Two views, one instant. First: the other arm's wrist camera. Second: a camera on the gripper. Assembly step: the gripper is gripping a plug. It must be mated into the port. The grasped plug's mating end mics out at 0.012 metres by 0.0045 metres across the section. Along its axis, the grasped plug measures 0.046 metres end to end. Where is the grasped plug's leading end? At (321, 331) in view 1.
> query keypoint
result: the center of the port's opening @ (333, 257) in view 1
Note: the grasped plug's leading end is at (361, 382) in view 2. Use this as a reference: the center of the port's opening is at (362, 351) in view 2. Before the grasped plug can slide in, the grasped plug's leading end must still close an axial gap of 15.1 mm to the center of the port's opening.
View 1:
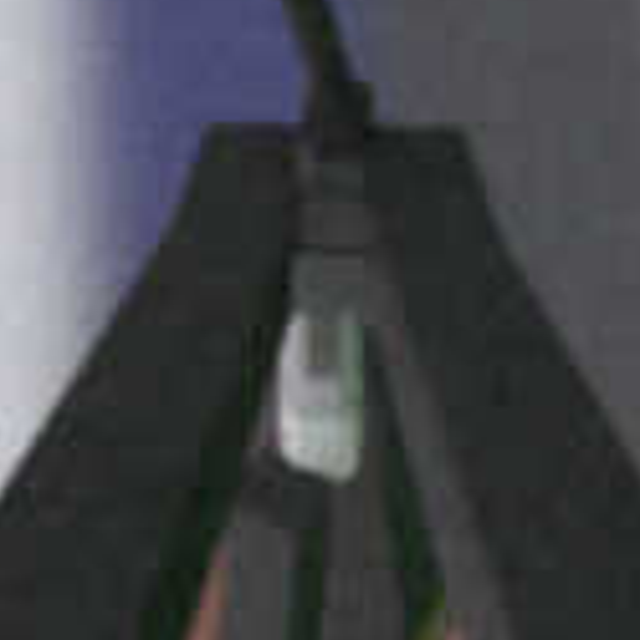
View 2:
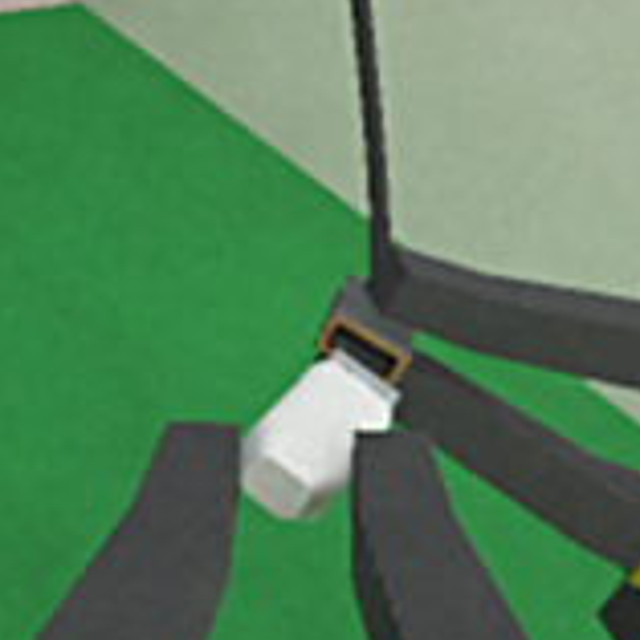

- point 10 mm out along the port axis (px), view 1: (332, 302)
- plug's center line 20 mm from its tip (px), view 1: (321, 385)
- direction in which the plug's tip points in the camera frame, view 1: [0.00, -0.54, -0.84]
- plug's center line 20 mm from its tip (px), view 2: (328, 422)
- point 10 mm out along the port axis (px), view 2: (355, 373)
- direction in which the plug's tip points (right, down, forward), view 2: [0.29, -0.20, 0.93]
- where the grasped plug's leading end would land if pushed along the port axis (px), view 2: (371, 348)
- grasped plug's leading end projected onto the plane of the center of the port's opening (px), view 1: (321, 264)
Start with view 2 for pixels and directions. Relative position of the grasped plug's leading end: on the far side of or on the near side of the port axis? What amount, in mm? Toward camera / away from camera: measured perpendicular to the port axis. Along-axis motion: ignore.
0.9 mm to the near side
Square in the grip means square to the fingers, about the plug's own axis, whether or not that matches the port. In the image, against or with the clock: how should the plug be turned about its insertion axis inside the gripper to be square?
against the clock
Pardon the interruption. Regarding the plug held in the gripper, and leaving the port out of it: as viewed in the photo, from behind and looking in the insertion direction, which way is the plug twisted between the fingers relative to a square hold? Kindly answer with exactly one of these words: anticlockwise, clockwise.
clockwise
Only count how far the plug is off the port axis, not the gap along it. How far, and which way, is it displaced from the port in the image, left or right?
1.3 mm right
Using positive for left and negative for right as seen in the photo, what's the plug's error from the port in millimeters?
-1.3 mm
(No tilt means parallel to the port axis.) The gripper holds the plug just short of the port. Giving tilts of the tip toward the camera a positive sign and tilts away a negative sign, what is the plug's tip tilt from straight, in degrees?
-2.6°
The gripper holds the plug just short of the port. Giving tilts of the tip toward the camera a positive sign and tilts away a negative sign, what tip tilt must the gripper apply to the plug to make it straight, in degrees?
+2.6°
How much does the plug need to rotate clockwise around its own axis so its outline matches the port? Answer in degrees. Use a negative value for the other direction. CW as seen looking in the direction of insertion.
-2.1
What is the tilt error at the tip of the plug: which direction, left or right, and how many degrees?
Right, 8.8°
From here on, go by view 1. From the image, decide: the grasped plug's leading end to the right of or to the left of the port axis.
left
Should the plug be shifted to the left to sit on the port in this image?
No
